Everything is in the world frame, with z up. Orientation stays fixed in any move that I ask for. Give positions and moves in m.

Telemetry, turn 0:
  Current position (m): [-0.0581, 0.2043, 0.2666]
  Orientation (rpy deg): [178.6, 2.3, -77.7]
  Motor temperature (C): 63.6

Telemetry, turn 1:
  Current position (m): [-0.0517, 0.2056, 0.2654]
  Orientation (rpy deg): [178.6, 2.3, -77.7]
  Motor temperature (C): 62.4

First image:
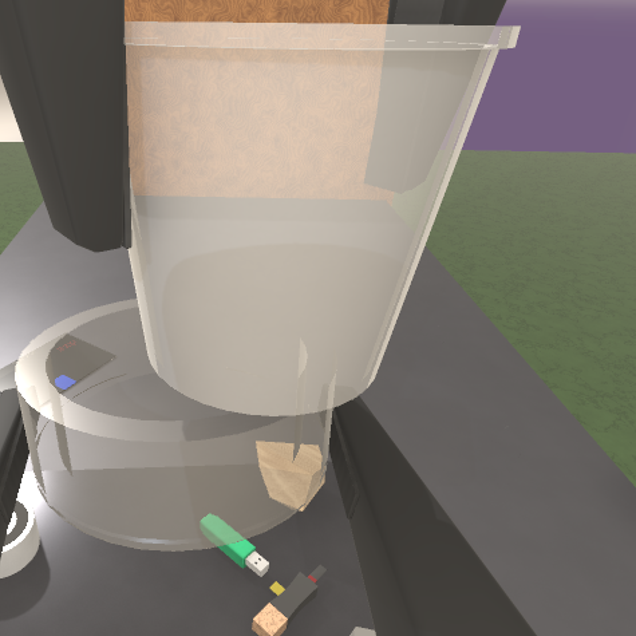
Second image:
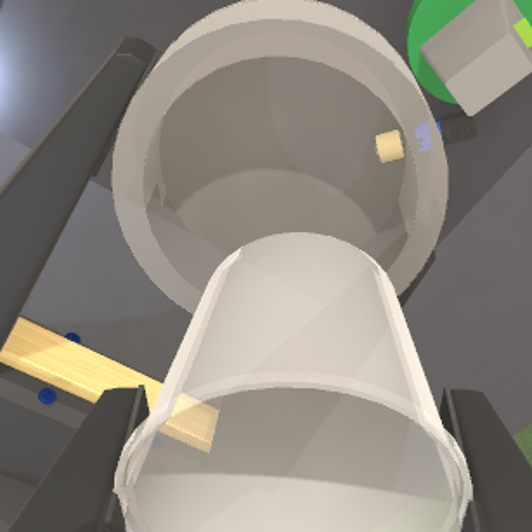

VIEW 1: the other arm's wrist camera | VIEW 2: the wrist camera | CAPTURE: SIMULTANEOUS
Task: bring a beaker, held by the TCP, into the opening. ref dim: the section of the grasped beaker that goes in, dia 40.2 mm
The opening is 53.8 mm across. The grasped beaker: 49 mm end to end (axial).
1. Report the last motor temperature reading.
62.4 C

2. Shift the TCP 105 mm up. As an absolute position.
[-0.0517, 0.2056, 0.3704]

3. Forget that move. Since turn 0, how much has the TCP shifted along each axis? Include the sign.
[0.0064, 0.0013, -0.0012]
